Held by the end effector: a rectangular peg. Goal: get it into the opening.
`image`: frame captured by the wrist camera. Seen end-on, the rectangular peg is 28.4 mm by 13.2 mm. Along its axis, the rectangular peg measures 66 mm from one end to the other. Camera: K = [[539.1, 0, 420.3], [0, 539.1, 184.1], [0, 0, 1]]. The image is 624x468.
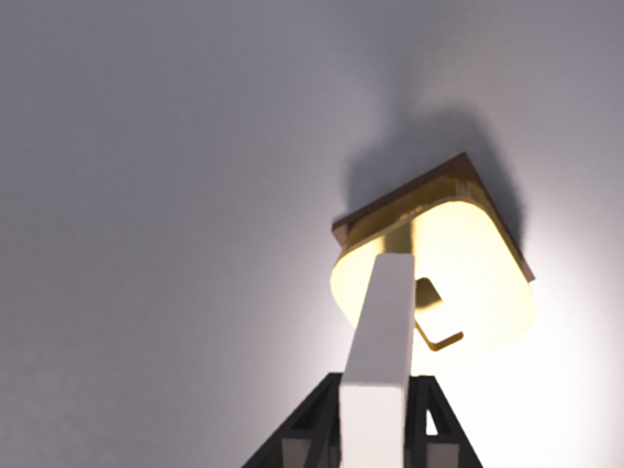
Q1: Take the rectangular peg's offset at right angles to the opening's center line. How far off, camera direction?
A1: 19 mm too close to the camera.
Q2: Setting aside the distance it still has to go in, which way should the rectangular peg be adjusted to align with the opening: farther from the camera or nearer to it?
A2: Farther
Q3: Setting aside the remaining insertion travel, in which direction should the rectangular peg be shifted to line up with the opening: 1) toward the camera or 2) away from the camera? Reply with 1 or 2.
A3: 2
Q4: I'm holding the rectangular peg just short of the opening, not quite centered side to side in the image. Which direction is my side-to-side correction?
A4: Rightward.
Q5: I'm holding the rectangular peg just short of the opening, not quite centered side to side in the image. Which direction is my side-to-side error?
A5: Leftward.
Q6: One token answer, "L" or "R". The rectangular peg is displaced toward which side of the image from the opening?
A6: L
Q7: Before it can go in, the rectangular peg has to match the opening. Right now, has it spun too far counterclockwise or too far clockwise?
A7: clockwise
